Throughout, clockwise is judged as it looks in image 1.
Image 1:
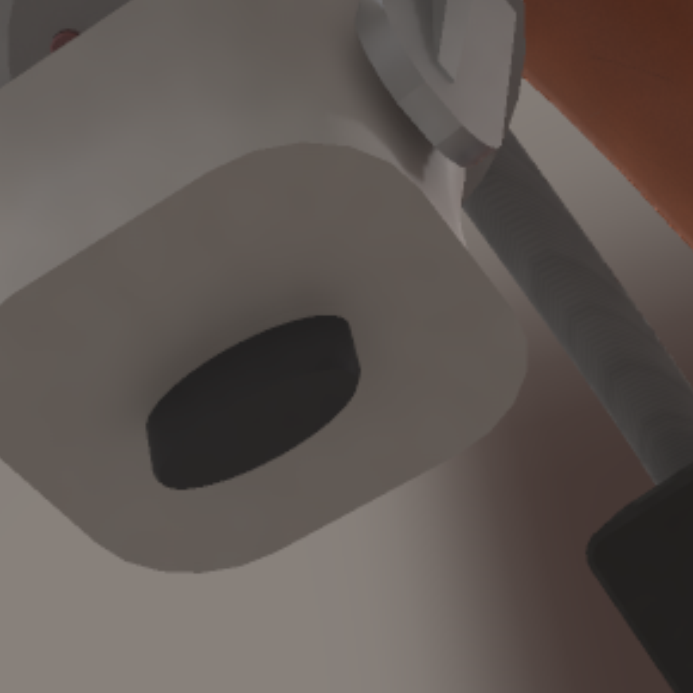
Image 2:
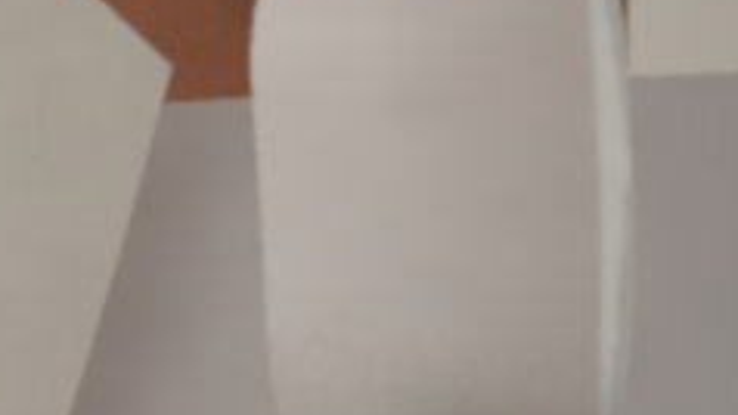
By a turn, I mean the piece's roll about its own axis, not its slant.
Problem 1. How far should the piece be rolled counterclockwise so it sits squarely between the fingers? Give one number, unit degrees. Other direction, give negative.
8
